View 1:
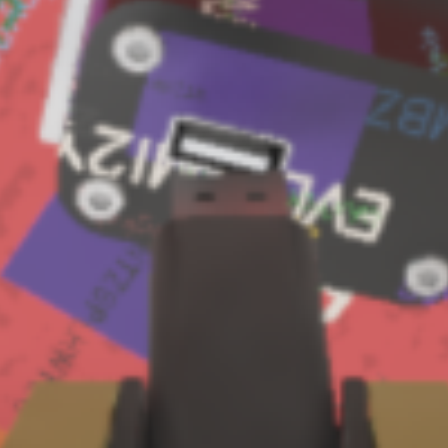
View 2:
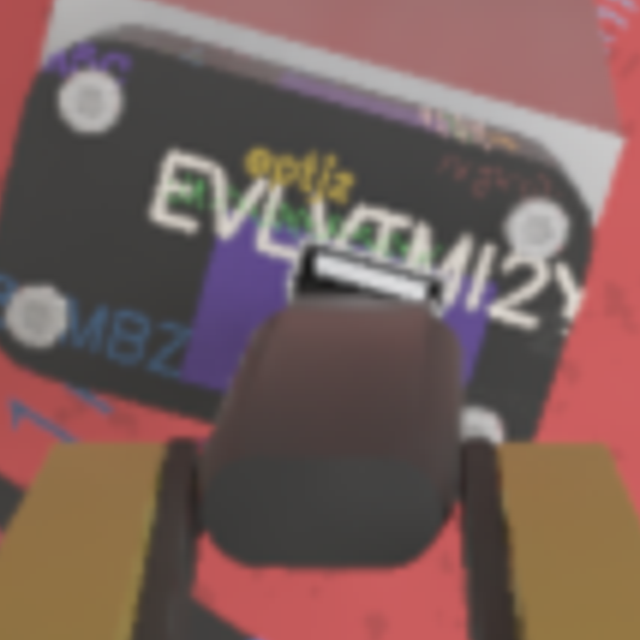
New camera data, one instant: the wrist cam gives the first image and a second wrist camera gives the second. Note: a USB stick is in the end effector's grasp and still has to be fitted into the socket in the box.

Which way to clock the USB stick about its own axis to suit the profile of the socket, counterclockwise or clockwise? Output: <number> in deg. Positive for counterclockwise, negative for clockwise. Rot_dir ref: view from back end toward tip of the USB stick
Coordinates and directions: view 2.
-16
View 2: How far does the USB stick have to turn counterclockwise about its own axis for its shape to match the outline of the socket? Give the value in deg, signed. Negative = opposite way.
-16
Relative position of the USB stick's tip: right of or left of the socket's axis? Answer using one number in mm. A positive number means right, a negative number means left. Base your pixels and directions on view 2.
-0.3
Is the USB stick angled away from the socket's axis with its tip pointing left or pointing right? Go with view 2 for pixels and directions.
Right
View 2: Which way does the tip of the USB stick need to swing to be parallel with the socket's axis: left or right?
Left
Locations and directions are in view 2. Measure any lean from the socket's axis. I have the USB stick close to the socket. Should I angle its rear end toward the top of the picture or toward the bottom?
Top
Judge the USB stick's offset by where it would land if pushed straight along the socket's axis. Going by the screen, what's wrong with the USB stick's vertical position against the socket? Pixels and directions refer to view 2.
It's low
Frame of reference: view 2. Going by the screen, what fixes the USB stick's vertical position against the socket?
Bring it higher
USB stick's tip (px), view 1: (229, 190)
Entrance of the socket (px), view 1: (226, 151)
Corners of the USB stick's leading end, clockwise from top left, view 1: (171, 172), (286, 169), (286, 207), (173, 210)
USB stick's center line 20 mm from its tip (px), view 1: (235, 290)
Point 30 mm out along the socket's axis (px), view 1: (224, 304)
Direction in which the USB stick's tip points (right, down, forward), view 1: [-0.05, -0.60, 0.80]
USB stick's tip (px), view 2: (362, 324)
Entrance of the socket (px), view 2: (368, 289)
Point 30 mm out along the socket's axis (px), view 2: (363, 357)
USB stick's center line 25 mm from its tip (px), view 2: (345, 400)
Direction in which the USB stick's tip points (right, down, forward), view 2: [0.05, -0.30, 0.95]
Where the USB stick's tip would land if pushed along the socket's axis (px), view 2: (364, 302)
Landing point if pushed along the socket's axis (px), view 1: (229, 142)
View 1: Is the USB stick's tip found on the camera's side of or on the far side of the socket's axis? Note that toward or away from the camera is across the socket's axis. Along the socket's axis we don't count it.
Camera's side
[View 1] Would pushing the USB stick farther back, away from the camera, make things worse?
No
